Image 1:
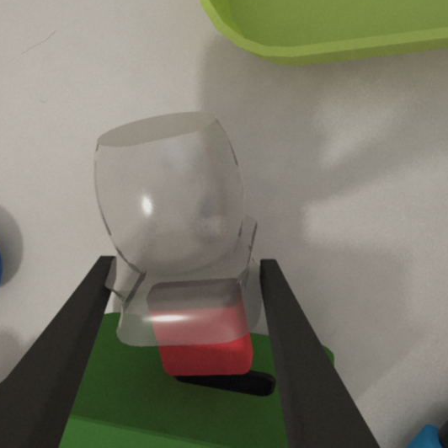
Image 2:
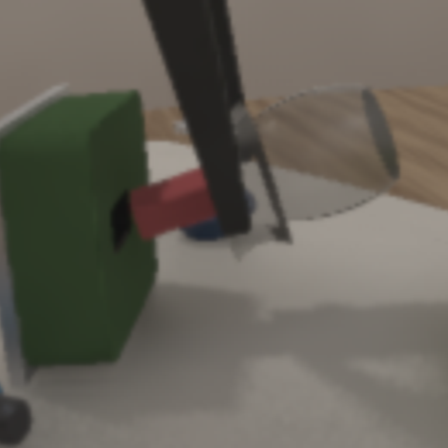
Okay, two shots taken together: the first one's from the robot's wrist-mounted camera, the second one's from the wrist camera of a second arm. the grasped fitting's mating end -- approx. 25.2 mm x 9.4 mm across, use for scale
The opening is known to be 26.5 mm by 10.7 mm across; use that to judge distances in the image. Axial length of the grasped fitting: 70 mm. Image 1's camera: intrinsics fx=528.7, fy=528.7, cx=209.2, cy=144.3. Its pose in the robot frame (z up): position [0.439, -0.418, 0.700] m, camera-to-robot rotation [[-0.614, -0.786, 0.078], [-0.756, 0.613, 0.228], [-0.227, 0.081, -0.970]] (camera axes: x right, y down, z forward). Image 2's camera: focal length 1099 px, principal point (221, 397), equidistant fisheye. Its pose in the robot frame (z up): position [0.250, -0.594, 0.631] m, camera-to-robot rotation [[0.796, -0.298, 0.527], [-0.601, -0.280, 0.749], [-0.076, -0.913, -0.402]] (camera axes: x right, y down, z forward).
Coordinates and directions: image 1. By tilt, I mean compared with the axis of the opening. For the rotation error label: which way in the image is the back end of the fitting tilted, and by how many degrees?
Left, 13°

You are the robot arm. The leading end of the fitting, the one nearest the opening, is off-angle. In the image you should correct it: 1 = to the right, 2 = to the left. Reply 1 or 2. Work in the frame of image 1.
2

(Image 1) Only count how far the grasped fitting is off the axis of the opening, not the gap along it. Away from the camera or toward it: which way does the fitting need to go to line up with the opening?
toward

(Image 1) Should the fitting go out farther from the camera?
No

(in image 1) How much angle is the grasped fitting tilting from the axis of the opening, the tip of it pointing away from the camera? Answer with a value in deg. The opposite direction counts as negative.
+12

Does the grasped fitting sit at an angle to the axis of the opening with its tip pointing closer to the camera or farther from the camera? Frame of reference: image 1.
farther

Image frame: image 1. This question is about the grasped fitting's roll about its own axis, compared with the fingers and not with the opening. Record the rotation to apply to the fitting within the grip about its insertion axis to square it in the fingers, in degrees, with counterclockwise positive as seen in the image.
+11°

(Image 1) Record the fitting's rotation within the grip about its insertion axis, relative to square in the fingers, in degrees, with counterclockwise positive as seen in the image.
-11°
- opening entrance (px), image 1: (224, 377)
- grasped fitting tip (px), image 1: (209, 363)
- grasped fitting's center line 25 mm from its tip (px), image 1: (192, 287)
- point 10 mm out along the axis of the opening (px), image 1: (226, 343)
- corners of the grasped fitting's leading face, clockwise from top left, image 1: (173, 354), (252, 351), (248, 374), (165, 375)
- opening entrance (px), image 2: (121, 220)
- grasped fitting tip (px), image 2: (136, 215)
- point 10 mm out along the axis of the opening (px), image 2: (158, 218)
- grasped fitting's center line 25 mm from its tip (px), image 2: (223, 185)
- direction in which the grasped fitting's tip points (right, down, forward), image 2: [-0.95, 0.32, 0.03]
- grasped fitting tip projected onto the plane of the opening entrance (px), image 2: (124, 216)
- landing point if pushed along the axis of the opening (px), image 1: (208, 374)
